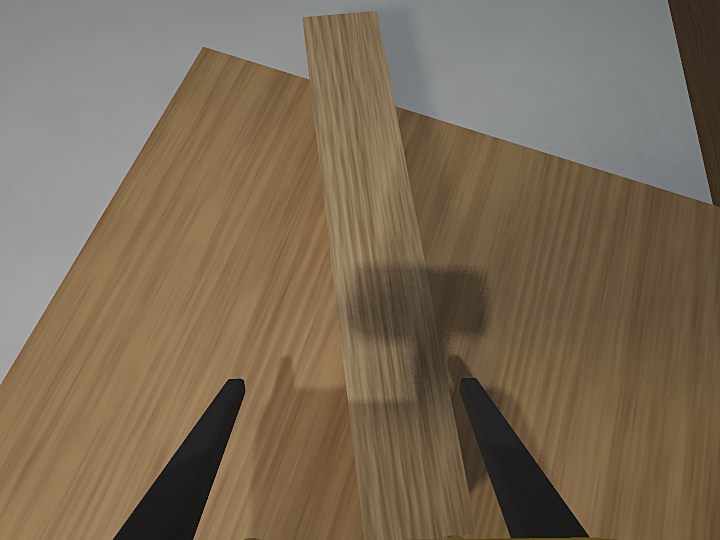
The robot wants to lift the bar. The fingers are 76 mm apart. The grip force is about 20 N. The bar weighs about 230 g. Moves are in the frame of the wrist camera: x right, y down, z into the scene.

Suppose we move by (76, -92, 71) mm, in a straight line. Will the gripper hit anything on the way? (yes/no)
yes

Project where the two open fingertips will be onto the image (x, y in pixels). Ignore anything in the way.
(425, 175) and (564, 176)
